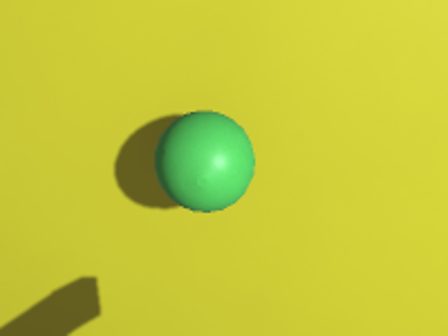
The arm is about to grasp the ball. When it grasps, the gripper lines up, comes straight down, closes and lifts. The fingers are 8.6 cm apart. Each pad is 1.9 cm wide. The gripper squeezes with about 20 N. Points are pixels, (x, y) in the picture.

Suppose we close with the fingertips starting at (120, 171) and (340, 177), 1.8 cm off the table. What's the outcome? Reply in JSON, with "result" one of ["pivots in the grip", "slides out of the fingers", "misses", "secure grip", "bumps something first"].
{"result": "secure grip"}
